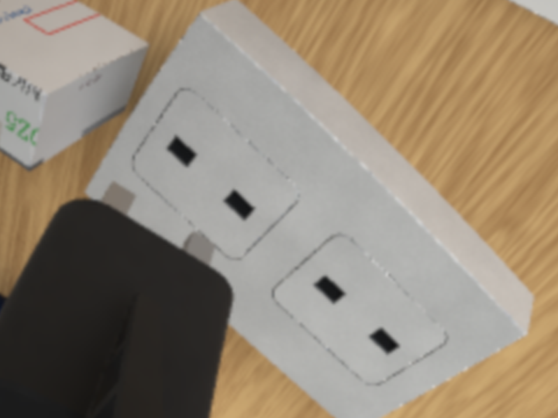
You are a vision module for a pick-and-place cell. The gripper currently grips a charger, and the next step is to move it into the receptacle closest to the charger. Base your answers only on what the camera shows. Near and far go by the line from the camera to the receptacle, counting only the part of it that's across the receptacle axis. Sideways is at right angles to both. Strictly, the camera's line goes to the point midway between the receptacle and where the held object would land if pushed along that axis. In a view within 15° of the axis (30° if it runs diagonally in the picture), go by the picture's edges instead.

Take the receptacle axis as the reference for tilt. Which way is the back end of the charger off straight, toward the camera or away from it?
Toward the camera, by 8.6°.
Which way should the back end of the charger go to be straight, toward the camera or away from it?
Away from the camera, by 8.6°.
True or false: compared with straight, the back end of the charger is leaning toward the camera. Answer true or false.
true
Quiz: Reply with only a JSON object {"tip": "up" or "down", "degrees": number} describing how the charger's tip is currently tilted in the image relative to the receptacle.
{"tip": "up", "degrees": 16.4}
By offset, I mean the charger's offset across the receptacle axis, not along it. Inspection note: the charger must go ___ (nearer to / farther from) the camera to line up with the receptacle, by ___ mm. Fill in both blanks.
Farther from, 8 mm
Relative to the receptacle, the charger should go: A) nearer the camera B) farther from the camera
B
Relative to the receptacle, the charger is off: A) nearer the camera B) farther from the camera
A
